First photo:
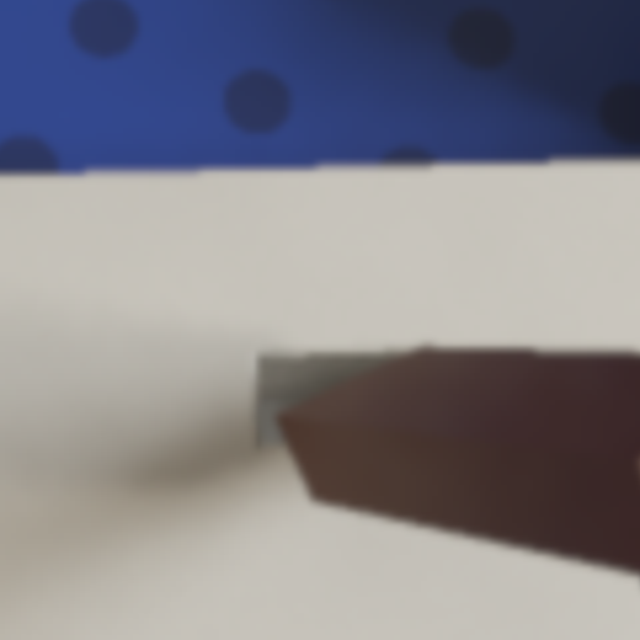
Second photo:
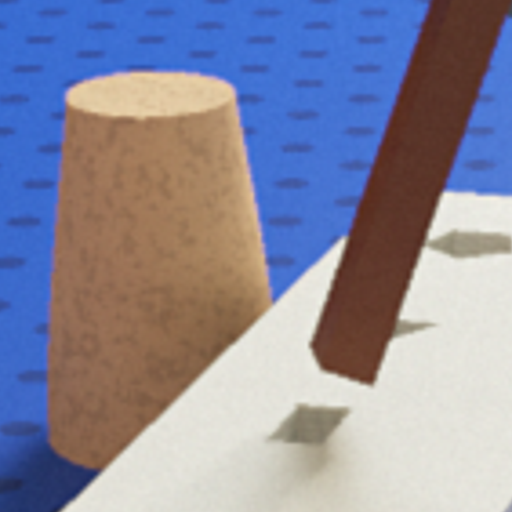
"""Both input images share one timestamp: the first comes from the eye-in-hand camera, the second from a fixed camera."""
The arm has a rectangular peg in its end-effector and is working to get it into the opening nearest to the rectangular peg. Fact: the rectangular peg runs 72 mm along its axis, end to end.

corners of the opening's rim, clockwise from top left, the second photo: [296, 404], [351, 409], [319, 444], [263, 438]
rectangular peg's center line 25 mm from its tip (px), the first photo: [472, 436]
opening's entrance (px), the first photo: [341, 396]
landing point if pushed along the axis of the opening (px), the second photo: [342, 424]
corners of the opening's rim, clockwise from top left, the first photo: [255, 353], [419, 348], [426, 438], [261, 444]
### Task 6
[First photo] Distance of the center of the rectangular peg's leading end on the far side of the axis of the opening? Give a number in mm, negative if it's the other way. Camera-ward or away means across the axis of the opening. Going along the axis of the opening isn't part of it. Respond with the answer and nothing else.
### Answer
-4.3
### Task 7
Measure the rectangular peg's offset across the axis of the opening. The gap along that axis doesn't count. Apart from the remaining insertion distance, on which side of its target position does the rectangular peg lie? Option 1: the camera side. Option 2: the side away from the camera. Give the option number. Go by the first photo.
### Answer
1
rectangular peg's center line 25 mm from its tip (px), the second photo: [395, 212]
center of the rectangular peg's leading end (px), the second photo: [340, 367]
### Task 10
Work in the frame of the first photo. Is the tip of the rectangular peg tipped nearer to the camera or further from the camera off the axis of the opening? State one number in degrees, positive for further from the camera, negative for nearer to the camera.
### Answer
11
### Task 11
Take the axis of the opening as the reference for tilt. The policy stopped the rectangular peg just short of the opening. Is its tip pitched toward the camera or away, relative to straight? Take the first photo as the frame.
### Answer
Its tip is pitched away from the camera.
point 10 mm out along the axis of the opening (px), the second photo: [305, 361]
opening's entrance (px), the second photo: [307, 423]
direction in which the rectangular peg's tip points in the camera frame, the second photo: [-0.35, 0.91, 0.24]
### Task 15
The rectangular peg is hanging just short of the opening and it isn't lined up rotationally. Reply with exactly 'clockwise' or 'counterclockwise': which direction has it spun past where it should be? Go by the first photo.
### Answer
counterclockwise
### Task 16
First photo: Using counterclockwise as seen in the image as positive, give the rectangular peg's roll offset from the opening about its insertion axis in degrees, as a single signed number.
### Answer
24
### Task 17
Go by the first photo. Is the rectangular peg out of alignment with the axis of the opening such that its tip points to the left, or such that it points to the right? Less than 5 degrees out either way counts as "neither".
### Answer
left
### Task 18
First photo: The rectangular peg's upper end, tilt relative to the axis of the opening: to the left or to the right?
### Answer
right
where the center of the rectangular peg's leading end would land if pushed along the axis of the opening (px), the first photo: [356, 448]
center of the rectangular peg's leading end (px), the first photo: [366, 423]
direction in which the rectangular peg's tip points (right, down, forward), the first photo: [-0.36, -0.08, 0.93]
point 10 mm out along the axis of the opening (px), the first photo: [351, 366]
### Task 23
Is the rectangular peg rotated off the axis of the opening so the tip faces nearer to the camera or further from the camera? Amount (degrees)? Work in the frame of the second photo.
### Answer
7 degrees nearer
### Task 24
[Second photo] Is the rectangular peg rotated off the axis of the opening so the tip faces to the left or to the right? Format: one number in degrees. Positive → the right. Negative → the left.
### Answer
-21
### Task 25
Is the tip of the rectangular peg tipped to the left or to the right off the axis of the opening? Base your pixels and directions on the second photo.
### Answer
left
